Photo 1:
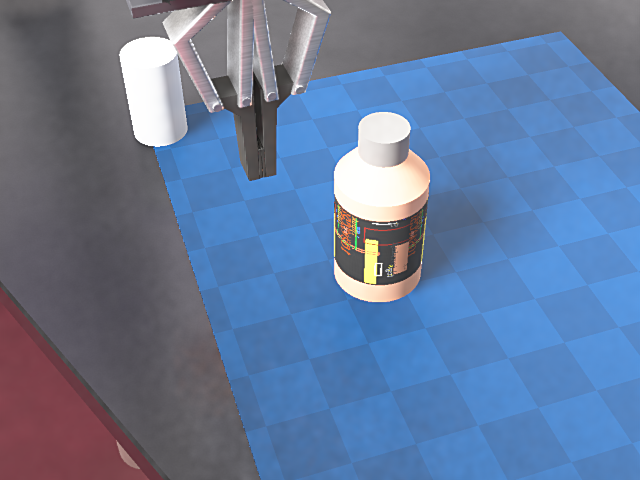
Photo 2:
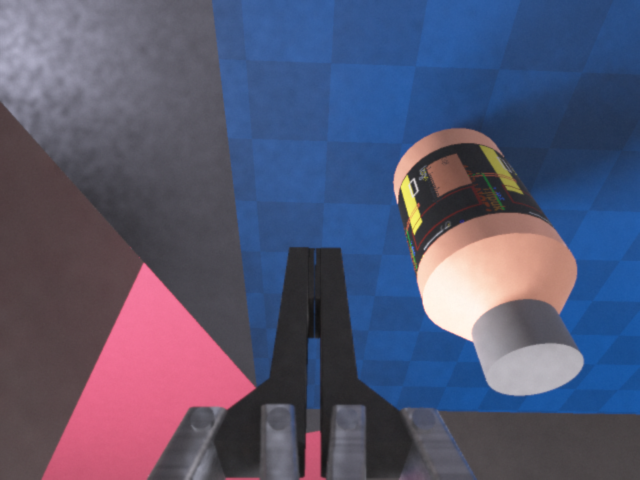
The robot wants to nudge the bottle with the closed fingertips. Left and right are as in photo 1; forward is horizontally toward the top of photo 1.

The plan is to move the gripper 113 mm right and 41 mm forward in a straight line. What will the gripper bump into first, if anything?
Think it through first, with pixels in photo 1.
Path of the gripper's tip: (258, 168) to (454, 121)
Height above the table: 87 mm to 87 mm
After 43 mm, a finger hits the bottle at (349, 157).
Answer: The bottle
